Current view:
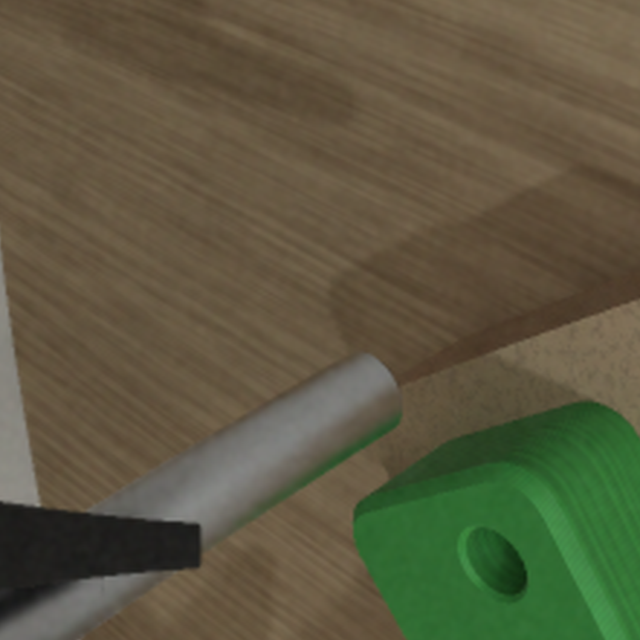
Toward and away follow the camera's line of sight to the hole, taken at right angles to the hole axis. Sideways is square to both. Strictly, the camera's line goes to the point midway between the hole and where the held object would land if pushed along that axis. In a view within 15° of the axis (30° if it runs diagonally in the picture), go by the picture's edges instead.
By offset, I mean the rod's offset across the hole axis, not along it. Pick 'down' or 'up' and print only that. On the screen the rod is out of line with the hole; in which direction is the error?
up

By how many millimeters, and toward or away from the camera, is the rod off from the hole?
19.5 mm toward the camera.

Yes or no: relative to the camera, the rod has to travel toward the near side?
No

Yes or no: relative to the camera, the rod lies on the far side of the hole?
No
